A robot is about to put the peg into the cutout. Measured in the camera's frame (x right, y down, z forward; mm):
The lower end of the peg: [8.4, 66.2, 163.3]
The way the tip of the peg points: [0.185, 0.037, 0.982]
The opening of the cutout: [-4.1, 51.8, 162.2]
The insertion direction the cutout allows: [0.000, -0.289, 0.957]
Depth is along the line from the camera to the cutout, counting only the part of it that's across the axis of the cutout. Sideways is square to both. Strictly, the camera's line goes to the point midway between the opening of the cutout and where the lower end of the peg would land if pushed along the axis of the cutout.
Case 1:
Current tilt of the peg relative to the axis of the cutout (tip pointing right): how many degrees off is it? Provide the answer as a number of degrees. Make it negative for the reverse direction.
10.3

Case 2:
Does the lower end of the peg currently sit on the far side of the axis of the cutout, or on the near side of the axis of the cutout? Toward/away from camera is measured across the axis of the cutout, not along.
far side

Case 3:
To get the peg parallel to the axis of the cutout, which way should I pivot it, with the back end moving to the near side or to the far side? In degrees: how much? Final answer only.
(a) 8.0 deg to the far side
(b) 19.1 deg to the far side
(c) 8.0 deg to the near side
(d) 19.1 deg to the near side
b

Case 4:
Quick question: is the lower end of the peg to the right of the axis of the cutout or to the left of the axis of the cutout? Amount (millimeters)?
12.3 mm right
